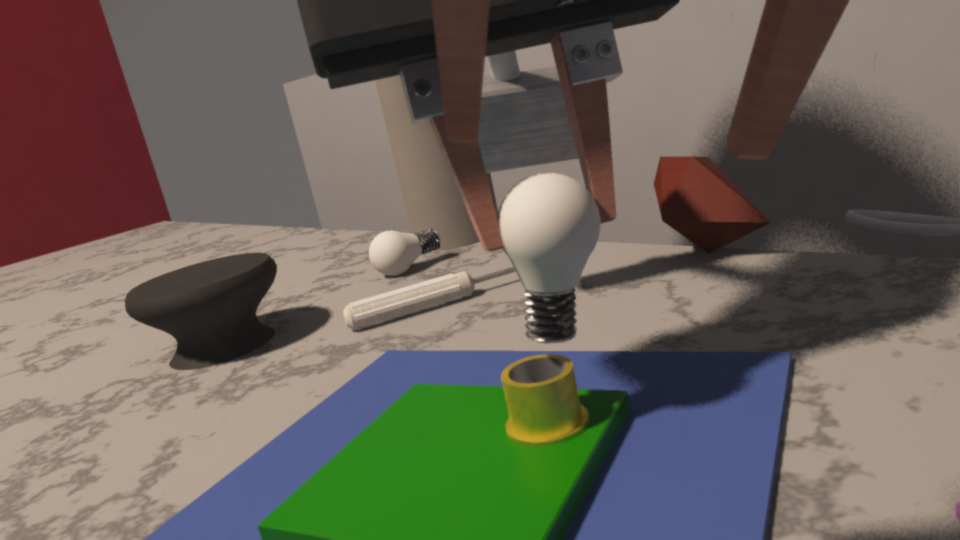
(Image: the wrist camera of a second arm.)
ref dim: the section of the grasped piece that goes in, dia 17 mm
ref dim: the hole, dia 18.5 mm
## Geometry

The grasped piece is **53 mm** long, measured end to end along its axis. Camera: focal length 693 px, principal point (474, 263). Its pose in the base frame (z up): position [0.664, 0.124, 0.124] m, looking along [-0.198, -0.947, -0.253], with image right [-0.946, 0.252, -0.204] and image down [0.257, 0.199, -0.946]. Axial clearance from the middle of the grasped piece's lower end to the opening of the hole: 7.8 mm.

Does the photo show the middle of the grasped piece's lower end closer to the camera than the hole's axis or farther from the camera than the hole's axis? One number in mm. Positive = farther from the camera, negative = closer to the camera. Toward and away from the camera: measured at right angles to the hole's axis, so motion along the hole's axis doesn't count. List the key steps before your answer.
Leading end at (551, 335), hole at (536, 369)
Gap along the axis ≈ 7.8 mm
Pushed straight in, it lands at (555, 356)
Its miss has a component of 9.4 px farther from the camera
Scale that way ≈ 1.26 px/mm
Offset = 9.4 / 1.26 = 7.5 mm
So: +7.5
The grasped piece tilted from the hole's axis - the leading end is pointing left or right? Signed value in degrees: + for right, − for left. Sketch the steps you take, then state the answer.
Leading end at (551, 335)
50 mm back along its center line: (547, 182)
If it were straight, that would be at (522, 186)
The difference has a component of 24.8 px right
At about 3.24 px/mm, that's 24.8 / 3.24 = 7.7 mm
Its back end leans asin(7.7 / 50) = 9° that way, so its leading end points left
So: -9
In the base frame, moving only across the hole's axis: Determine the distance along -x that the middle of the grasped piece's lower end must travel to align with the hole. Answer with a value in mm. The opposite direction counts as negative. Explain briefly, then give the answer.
Move right ≈ -6.7 mm, along [-0.96, 0.28, 0.00]
Move farther from the camera ≈ -7.5 mm, along [-0.28, -0.96, 0.00]
x: -6.7 × -0.96 + -7.5 × -0.28 = 8.5 mm
So: -8.5
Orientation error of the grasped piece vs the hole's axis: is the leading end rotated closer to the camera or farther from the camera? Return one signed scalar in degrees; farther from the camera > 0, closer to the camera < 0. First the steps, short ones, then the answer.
Leading end at (551, 335)
50 mm back along its center line: (547, 182)
If it were straight, that would be at (522, 186)
The difference has a component of 0.8 px farther from the camera
At about 0.54 px/mm, that's 0.8 / 0.54 = 1.5 mm
Its back end leans asin(1.5 / 50) = 2° that way, so its leading end points closer to the camera
So: -2
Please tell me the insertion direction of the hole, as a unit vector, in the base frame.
[0.00, 0.00, -1.00]
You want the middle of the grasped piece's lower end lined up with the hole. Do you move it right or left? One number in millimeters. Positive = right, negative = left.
-6.7
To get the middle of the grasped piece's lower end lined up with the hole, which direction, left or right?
left
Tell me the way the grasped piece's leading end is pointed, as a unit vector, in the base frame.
[0.15, -0.02, -0.99]
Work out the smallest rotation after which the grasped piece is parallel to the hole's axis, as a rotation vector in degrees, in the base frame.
[1, 9, 0]
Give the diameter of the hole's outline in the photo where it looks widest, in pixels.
58
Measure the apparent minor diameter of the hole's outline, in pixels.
24
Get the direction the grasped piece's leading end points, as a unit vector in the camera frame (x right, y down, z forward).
[0.05, 0.97, 0.23]
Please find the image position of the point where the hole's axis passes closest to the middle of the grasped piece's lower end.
(532, 347)
